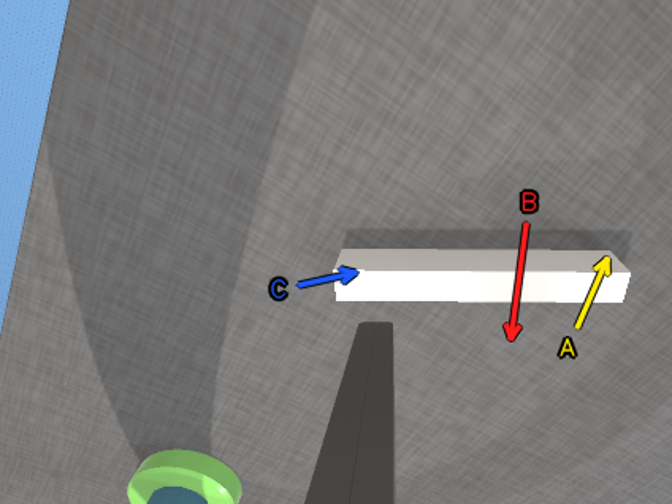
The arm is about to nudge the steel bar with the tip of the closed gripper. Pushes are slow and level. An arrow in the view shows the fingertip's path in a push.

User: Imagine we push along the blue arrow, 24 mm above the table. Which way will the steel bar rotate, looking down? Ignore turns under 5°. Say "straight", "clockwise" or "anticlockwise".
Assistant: straight
